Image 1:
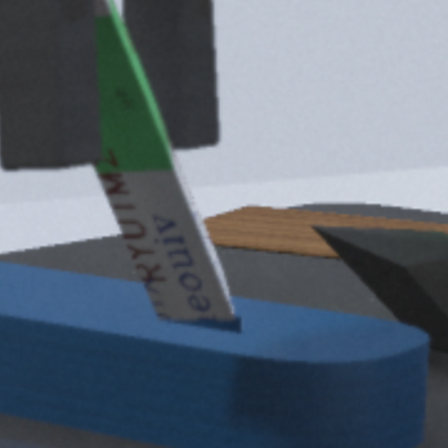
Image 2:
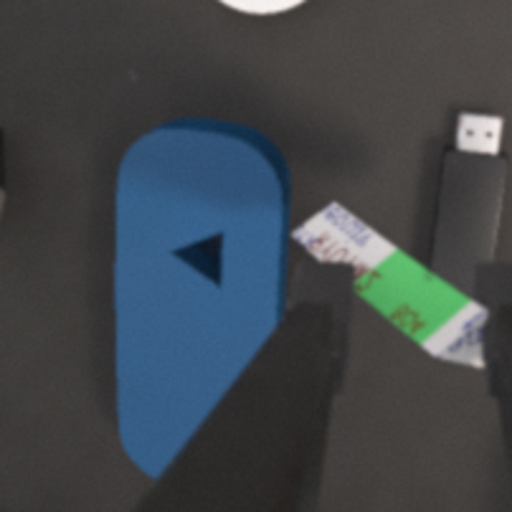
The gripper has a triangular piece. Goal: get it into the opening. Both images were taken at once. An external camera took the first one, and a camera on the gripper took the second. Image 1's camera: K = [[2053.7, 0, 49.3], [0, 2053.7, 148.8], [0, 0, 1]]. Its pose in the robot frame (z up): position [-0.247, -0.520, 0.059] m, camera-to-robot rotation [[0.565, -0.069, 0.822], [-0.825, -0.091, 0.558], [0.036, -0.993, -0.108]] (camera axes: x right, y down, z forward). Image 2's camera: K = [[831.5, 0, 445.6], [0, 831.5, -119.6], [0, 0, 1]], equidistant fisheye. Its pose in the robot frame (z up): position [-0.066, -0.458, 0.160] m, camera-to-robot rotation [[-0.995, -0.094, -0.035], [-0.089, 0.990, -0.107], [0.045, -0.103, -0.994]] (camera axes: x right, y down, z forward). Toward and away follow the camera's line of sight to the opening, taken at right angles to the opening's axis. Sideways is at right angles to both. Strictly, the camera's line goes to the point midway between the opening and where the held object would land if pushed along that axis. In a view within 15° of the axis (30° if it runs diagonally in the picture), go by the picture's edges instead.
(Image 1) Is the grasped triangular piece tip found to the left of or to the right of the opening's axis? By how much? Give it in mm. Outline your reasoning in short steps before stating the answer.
Tip at (205, 303), opening at (213, 322)
Gap along the axis ≈ 6.8 mm
Pushed straight in, it lands at (203, 364)
Its miss has a component of 9.0 px to the left
Scale that way ≈ 8.73 px/mm
Offset = 9.0 / 8.73 = 1.0 mm
=> Left, 1.0 mm
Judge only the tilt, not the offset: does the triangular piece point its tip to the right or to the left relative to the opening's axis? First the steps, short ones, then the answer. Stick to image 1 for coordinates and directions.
Tip at (205, 303)
30 mm back along its center line: (113, 79)
If it were straight, that would be at (218, 27)
The difference has a component of 98.8 px to the left
At about 9.61 px/mm, that's 98.8 / 9.61 = 10.3 mm
Its tail end leans asin(10.3 / 30) = 20° that way, so its tip points to the right
=> Right
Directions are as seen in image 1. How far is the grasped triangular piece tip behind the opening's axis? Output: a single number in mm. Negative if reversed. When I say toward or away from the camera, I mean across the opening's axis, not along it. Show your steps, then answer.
Image 1: tip at (205, 303), opening at (213, 322)
Image 2: tip at (319, 228), opening at (204, 257)
Let g be the gap along the axis, d the offset away from image 1's camera, and s the offset to the right in image 1
s ≈ -1.0 mm
In image 1 it looks 2.1 mm out along the axis: 0.98 g + 0.19 d = 2.1
In image 2 it looks -15.8 mm out along the axis: 0.41 g + 0.78 d - 0.47 s = -15.8
Solving: g = 6.9 mm, d = -24.5 mm
=> -24.5
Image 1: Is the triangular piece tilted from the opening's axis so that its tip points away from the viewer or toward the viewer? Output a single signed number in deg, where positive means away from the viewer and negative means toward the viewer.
28
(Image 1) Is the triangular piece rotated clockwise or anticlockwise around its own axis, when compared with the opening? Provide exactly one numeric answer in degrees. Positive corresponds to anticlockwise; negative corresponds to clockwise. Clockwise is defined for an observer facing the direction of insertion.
5
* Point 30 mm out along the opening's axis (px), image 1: (225, 74)
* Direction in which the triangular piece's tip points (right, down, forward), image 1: [0.35, 0.79, 0.50]
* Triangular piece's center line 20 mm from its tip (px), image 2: (379, 277)
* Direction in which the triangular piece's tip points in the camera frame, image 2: [-0.58, -0.05, 0.81]
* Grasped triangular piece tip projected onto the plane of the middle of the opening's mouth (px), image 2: (323, 217)
